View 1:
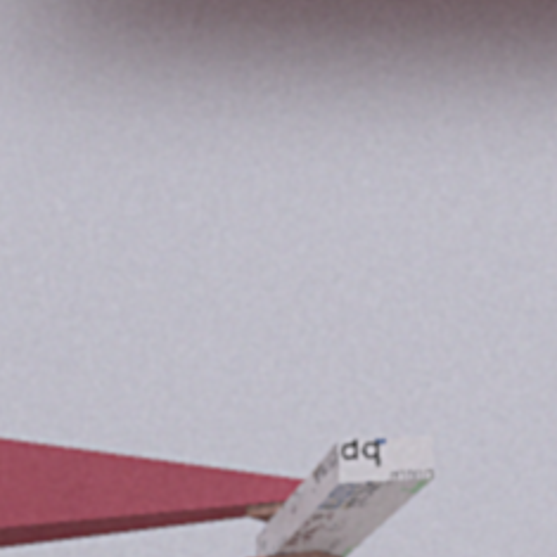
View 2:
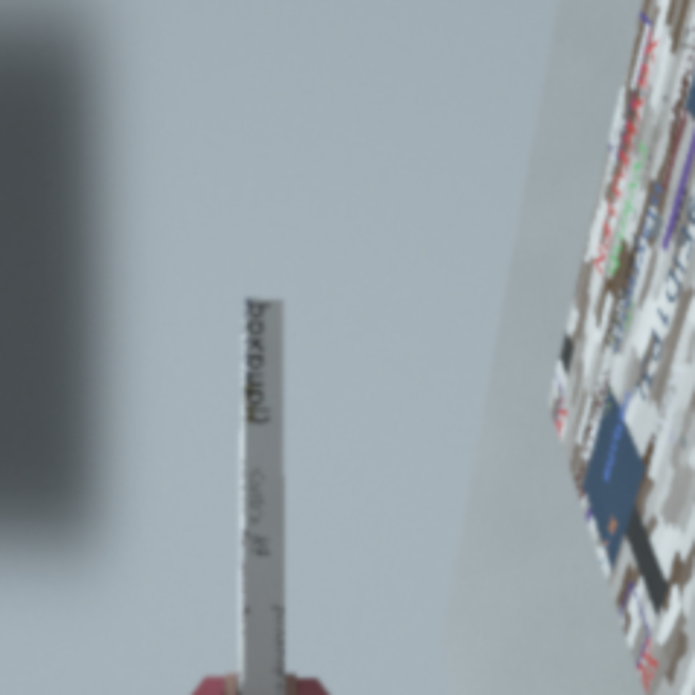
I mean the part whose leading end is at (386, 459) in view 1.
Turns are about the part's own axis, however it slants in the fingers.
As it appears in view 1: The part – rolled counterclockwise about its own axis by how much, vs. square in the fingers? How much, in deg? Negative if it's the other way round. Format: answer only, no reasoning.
4

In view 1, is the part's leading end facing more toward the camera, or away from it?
Toward

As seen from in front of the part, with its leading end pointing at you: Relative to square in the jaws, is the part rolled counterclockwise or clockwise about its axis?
Counterclockwise
